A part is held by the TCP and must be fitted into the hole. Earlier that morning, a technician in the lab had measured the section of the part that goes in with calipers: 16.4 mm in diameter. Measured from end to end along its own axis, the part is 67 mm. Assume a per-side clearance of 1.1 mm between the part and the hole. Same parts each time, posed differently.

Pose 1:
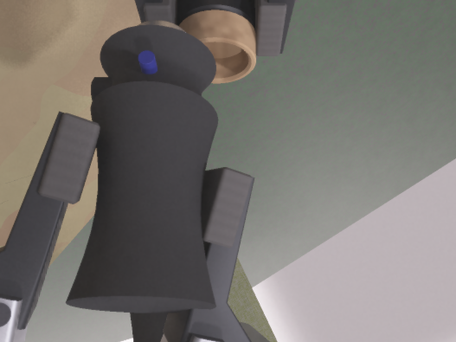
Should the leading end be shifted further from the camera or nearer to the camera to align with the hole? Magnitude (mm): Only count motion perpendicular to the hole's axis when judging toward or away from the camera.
further, 9.7 mm
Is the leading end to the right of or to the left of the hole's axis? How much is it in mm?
left, 15.0 mm
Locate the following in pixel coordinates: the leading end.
(160, 42)

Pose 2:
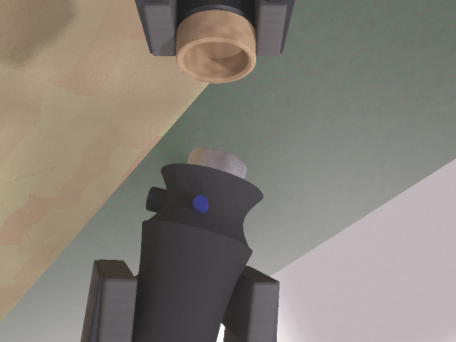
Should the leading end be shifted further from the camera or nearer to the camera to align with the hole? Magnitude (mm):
nearer, 3.8 mm
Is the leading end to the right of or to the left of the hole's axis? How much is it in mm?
right, 0.9 mm
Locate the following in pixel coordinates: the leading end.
(218, 160)

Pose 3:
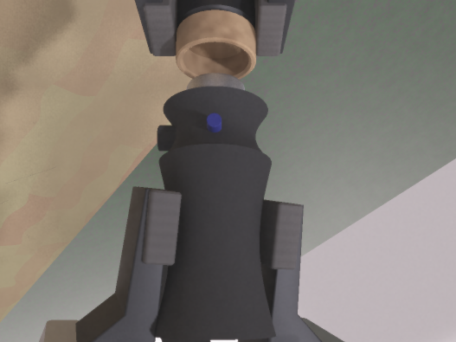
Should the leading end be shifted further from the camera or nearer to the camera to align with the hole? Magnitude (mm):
0.0 mm
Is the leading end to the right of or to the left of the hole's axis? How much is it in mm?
0.0 mm
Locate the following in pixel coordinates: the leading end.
(215, 87)

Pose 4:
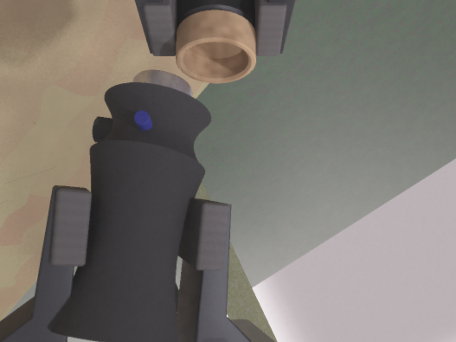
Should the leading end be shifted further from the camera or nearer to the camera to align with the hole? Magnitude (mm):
further, 1.0 mm
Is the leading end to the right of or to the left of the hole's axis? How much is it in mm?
left, 14.5 mm
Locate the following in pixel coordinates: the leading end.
(163, 85)

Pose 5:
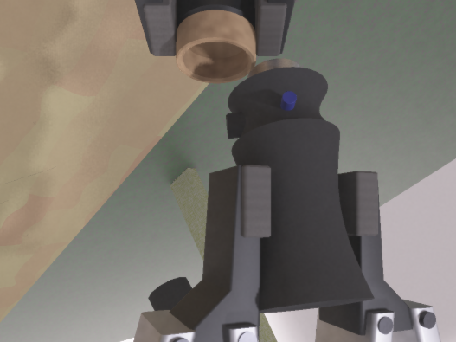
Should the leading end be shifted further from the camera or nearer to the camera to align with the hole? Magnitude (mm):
nearer, 5.2 mm
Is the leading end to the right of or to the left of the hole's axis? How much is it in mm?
right, 16.6 mm
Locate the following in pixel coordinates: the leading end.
(273, 75)

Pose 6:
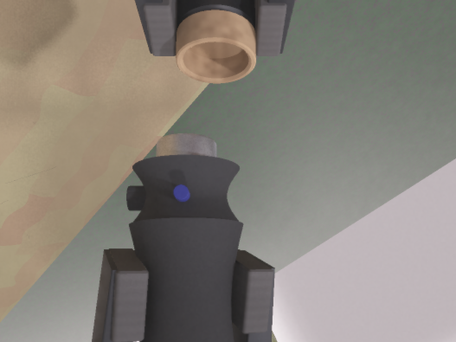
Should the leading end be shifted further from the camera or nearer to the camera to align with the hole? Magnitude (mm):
nearer, 1.4 mm
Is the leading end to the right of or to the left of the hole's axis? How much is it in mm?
left, 7.8 mm
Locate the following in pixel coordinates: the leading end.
(186, 142)
